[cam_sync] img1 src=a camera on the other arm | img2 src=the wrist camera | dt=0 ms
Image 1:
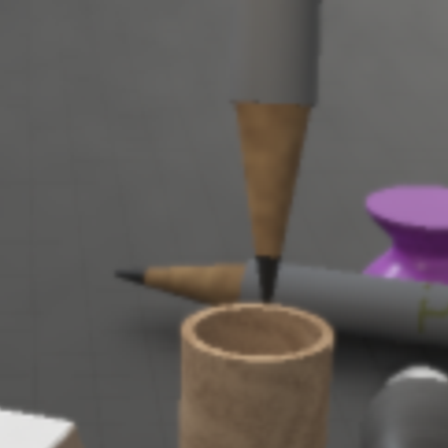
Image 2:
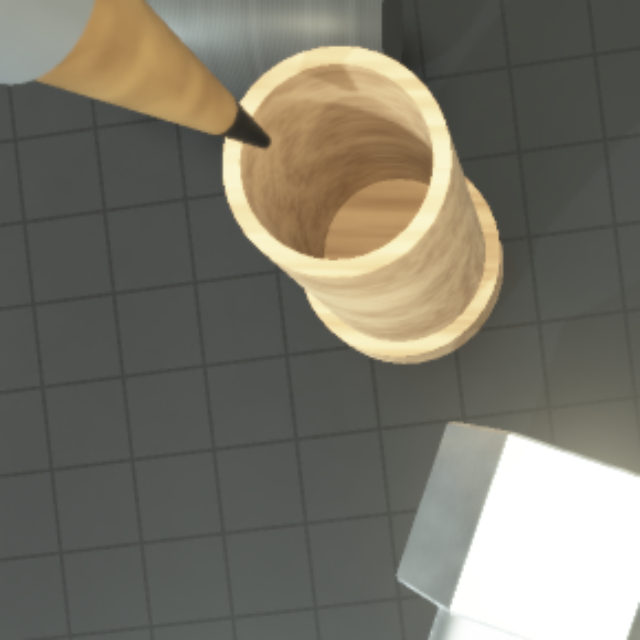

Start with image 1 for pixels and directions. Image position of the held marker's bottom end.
(266, 304)
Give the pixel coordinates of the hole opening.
(257, 331)
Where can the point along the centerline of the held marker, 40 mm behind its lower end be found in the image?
(274, 56)
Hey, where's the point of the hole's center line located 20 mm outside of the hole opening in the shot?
(262, 212)
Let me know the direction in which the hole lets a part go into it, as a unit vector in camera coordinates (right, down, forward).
[-0.06, 0.90, 0.42]
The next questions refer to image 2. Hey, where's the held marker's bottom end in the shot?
(265, 141)
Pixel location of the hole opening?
(336, 161)
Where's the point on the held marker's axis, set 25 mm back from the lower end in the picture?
(92, 32)
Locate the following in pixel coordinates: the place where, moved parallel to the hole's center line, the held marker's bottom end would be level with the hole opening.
(270, 148)
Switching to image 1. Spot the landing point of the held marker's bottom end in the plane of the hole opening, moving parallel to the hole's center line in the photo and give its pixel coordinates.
(266, 315)
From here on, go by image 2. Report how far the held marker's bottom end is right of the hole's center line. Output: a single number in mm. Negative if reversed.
-7.0
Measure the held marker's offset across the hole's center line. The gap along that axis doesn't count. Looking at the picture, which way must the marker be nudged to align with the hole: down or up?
Down
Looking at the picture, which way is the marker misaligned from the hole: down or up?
Up
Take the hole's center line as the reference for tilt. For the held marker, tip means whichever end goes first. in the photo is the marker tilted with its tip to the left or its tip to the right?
right
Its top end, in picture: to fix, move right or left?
right
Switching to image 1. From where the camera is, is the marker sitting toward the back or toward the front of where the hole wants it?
back
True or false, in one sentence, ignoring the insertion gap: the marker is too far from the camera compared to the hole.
True, it is too far from the camera.
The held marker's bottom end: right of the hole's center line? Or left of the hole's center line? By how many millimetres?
Right, 1.4 mm
